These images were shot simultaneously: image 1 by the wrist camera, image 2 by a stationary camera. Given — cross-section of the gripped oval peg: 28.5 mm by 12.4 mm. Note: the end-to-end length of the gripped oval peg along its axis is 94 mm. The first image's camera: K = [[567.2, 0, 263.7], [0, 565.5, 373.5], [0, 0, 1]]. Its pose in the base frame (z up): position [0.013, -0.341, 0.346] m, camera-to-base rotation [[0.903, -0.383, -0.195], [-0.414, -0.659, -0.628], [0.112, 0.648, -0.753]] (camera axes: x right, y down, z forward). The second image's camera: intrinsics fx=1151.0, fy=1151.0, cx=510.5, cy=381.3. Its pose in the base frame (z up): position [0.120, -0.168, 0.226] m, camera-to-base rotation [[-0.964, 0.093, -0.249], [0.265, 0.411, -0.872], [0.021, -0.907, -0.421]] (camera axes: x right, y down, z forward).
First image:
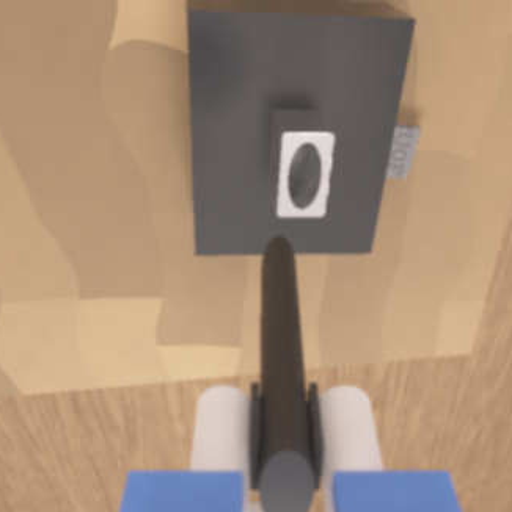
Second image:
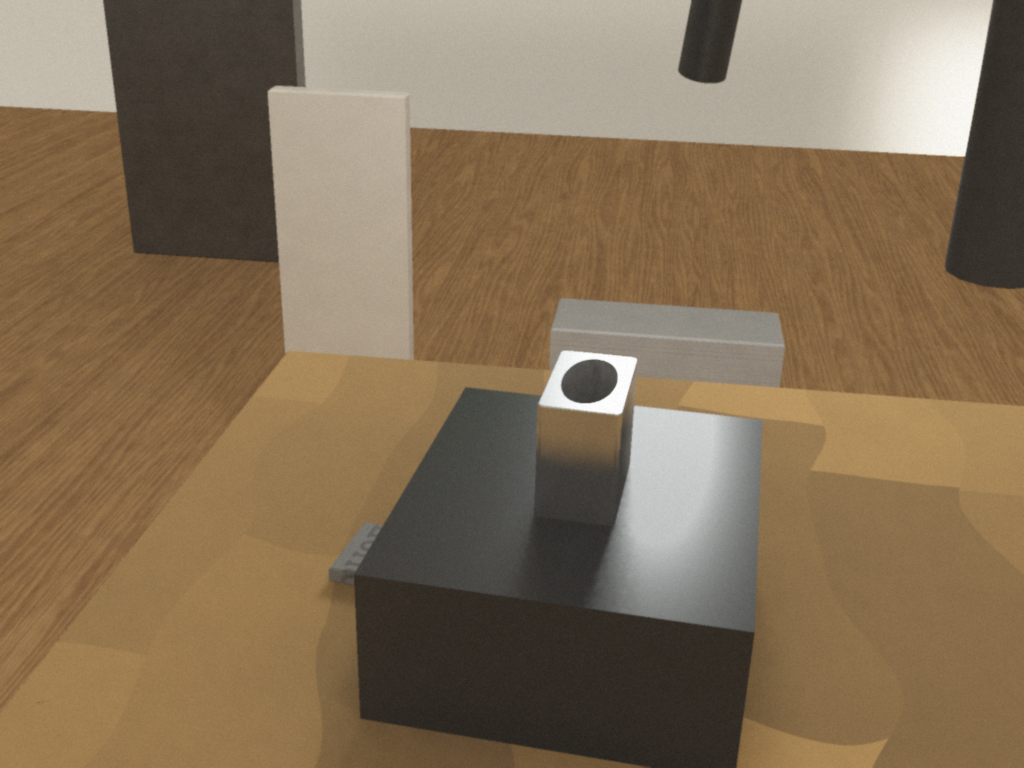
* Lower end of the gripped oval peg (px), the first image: (278, 272)
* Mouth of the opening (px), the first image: (304, 177)
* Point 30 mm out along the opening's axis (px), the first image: (316, 203)
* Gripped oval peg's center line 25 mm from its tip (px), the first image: (279, 314)
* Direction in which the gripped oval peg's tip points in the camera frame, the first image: [0.00, -0.66, 0.75]
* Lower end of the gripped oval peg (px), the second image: (702, 73)
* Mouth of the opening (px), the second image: (589, 380)
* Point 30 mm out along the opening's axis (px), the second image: (595, 283)
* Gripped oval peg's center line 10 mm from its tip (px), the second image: (710, 32)
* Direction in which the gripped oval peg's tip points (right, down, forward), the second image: [-0.13, 0.89, 0.43]
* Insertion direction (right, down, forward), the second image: [-0.02, 0.91, 0.42]
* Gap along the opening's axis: 89.6 mm
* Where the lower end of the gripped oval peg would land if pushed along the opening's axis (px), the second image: (673, 391)
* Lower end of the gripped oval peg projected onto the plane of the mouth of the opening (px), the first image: (253, 174)
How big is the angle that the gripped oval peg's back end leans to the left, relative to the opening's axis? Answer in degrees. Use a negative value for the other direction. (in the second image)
-6.5
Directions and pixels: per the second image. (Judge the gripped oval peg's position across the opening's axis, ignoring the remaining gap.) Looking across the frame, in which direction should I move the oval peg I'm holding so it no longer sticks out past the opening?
To the left.
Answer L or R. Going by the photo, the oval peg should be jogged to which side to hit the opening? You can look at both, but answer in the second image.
L
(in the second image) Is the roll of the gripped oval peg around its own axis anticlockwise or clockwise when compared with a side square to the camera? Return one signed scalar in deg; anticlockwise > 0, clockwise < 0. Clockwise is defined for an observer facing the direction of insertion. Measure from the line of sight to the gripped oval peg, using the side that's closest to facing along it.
+1.2
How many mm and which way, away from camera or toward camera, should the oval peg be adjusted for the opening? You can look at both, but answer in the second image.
3.2 mm away from the camera.
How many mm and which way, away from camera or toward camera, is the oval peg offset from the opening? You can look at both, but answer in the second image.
3.2 mm toward the camera.
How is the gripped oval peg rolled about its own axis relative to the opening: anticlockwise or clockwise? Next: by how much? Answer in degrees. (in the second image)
2.9 degrees anticlockwise
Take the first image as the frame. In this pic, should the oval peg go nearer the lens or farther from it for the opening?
Farther
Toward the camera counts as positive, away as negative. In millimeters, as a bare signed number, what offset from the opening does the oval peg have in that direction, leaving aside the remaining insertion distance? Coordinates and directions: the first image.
10.3
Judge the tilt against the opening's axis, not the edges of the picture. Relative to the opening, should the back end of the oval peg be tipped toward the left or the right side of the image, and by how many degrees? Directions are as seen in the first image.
Toward the right side, 6.2 degrees
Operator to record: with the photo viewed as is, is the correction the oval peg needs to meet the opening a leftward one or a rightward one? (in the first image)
Rightward
